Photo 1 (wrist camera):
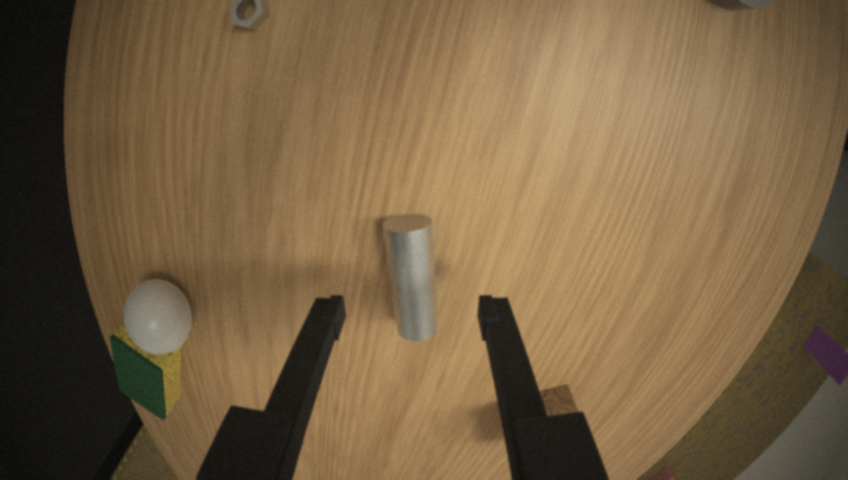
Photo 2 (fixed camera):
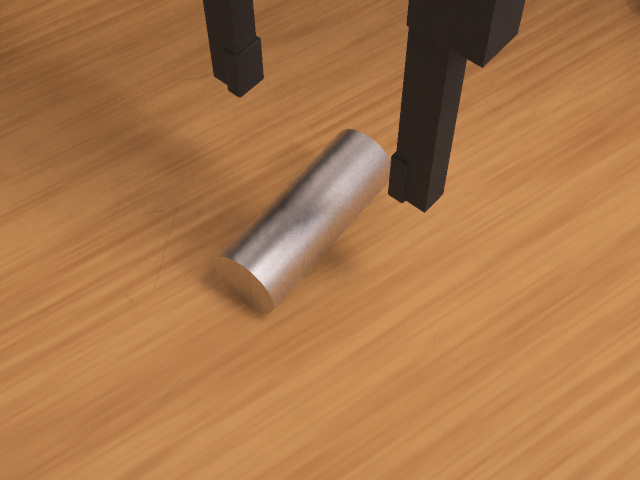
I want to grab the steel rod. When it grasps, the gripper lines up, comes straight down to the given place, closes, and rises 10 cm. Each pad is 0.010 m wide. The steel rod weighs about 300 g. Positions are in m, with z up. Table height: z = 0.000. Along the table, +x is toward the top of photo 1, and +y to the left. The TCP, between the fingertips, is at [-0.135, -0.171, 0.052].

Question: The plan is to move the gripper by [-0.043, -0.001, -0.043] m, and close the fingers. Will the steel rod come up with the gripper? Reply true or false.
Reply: true

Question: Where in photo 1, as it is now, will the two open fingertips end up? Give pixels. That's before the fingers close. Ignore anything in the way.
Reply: [367, 322] and [464, 322]

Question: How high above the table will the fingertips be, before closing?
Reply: 0.009 m

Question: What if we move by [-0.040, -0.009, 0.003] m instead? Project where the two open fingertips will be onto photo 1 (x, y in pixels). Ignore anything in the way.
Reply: [370, 369] and [488, 368]

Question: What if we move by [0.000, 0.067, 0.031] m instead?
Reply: [198, 334] and [321, 346]

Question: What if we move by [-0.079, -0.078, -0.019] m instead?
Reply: [485, 386] and [574, 378]

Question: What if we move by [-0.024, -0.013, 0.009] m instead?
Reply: [372, 355] and [500, 354]

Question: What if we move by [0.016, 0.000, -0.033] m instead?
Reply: [354, 246] and [472, 245]

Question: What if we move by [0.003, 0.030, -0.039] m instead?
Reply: [309, 261] and [417, 261]

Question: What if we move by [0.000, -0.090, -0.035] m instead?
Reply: [516, 270] and [611, 267]
